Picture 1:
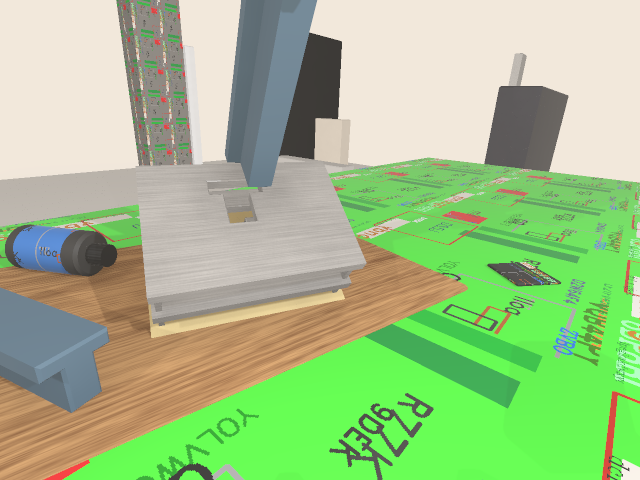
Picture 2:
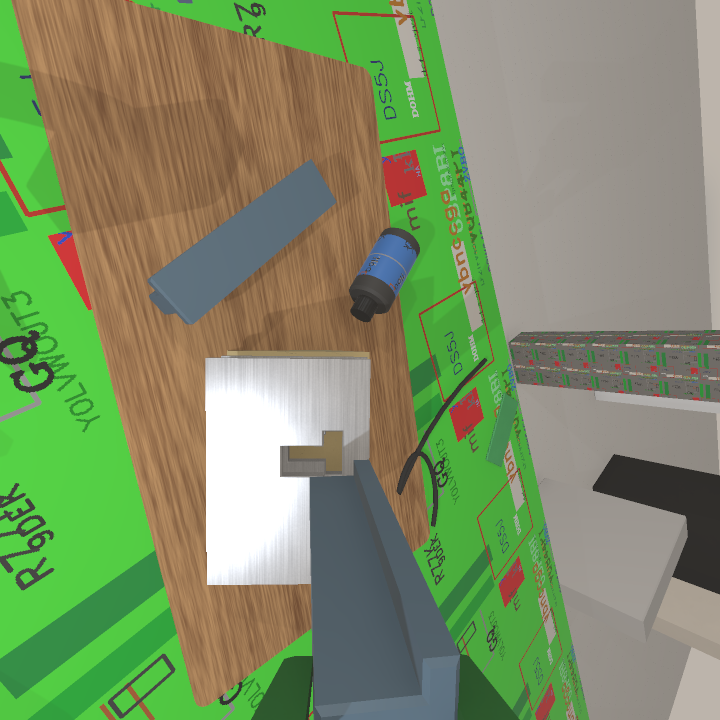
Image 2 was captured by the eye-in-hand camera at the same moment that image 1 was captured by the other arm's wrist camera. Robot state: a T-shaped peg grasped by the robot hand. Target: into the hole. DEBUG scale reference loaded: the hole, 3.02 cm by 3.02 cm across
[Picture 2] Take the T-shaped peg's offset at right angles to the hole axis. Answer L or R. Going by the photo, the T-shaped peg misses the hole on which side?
R

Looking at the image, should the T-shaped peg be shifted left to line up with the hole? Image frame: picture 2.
Yes

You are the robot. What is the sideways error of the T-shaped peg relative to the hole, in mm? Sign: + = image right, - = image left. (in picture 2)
+15.2 mm

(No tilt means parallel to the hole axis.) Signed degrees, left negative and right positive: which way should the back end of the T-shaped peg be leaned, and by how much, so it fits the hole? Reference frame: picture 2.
-6°

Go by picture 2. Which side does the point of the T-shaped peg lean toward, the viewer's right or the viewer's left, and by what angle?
The viewer's left, 6°

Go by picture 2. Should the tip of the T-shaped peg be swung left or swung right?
It should be swung right.

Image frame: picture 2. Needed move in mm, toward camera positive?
8.7 mm
